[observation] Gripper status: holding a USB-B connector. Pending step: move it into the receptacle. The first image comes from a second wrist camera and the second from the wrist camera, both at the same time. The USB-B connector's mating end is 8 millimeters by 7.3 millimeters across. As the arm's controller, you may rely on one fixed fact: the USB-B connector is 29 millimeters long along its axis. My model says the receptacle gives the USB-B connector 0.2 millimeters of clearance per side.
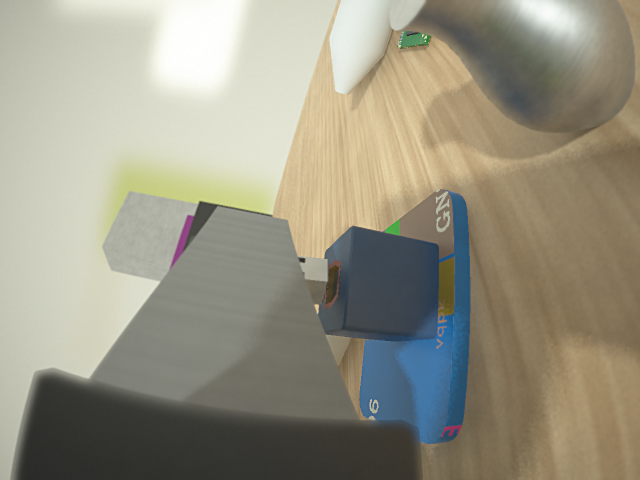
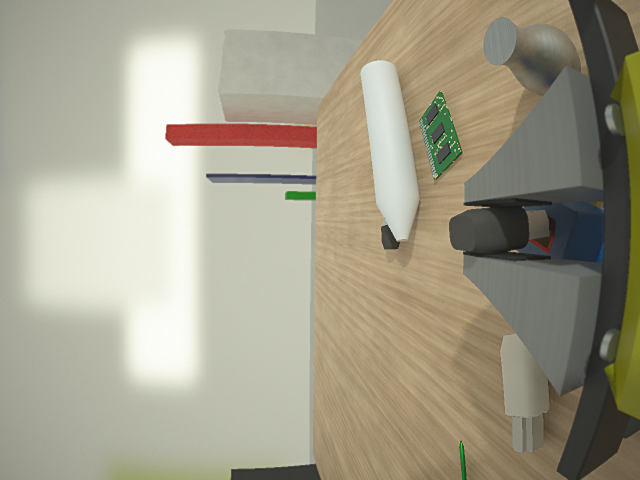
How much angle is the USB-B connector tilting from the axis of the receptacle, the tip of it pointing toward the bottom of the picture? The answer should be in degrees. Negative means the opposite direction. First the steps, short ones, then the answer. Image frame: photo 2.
Tip at (539, 222)
20 mm back along its center line: (489, 229)
If it were straight, that would be at (489, 220)
The difference has a component of 9.1 px toward the bottom of the picture
At about 3.92 px/mm, that's 9.1 / 3.92 = 2.3 mm
Its tail end leans asin(2.3 / 20) = 7° that way, so its tip points toward the top of the picture
Final answer: -7
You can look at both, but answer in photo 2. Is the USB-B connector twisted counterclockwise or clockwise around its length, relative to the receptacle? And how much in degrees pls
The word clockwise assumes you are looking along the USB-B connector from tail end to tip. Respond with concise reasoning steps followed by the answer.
Across its tip, its midline runs from (538, 210) to (540, 235)
Matched to the receptacle, that would run from (541, 211) to (536, 234)
So it's rolled about 22° counterclockwise
Final answer: 22 degrees counterclockwise
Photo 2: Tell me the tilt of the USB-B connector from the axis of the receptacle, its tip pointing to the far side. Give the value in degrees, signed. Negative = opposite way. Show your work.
Tip at (539, 222)
20 mm back along its center line: (489, 229)
If it were straight, that would be at (489, 220)
The difference has a component of 0.5 px to the far side
At about 2.44 px/mm, that's 0.5 / 2.44 = 0.2 mm
Its tail end leans asin(0.2 / 20) = 1° that way, so its tip points to the near side
Final answer: -1
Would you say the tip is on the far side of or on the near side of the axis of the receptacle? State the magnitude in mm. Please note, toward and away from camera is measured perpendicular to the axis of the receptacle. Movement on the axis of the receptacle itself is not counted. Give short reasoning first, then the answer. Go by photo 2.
Photo 2: tip at (539, 222), receptacle at (541, 230)
Photo 1: tip at (325, 280), receptacle at (332, 283)
Let g be the gap along the axis, d the offset away from photo 2's camera, and s the offset downward in photo 2
s ≈ -2.3 mm
In photo 2 it looks 0.8 mm out along the axis: 0.65 g + 0.76 d + 0.01 s = 0.8
In photo 1 it looks 1.6 mm out along the axis: 0.96 g + 0.15 d + 0.22 s = 1.6
Solving: g = 2.3 mm, d = -0.9 mm
Final answer: 0.9 mm to the near side
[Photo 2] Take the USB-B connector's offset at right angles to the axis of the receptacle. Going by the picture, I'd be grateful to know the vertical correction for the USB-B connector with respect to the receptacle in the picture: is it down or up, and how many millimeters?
Down, 2.3 mm
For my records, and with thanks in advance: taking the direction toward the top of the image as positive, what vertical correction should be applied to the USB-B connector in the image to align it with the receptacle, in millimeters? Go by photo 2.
-2.3 mm
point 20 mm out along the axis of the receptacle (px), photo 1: (241, 268)
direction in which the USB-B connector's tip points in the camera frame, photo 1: [0.99, 0.12, 0.12]
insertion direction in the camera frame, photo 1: [0.96, 0.19, 0.21]
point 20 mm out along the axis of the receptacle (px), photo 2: (494, 229)
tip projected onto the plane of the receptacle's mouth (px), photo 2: (544, 223)
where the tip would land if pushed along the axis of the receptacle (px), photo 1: (335, 281)
